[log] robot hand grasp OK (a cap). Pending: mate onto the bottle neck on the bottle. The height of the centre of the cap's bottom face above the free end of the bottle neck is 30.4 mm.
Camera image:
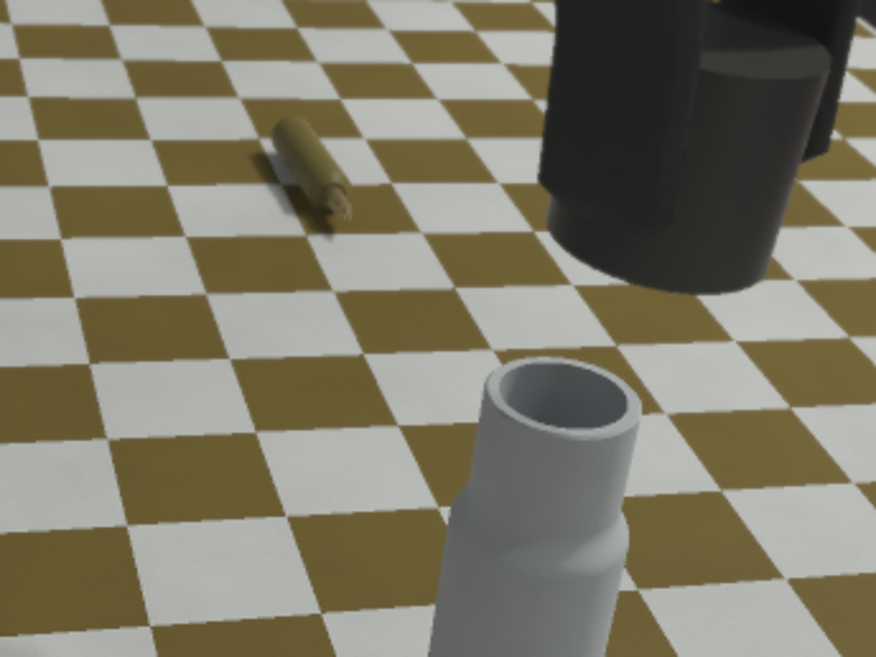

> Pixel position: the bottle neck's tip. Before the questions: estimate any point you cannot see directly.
(563, 394)

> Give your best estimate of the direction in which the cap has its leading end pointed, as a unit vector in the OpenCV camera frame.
[-0.16, 0.83, 0.53]

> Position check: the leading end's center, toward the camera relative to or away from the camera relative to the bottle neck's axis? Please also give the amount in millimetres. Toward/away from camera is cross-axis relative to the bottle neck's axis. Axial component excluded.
Toward, 17 mm

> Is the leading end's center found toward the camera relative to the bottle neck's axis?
Yes

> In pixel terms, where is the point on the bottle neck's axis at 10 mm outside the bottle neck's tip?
(576, 326)

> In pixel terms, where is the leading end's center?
(655, 243)

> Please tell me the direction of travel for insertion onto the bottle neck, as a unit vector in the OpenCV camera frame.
[-0.10, 0.83, 0.54]

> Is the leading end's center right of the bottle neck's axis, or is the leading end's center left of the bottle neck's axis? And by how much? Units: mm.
Right, 7 mm

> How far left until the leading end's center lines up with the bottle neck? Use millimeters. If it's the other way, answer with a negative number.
7

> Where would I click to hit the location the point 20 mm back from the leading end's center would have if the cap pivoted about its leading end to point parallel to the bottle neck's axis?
(691, 70)

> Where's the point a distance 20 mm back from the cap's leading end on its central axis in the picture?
(702, 70)

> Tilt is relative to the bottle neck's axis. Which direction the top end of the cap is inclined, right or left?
It is inclined to the right.

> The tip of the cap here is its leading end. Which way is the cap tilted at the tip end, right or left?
Left

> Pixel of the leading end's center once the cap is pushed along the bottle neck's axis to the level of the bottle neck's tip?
(608, 472)
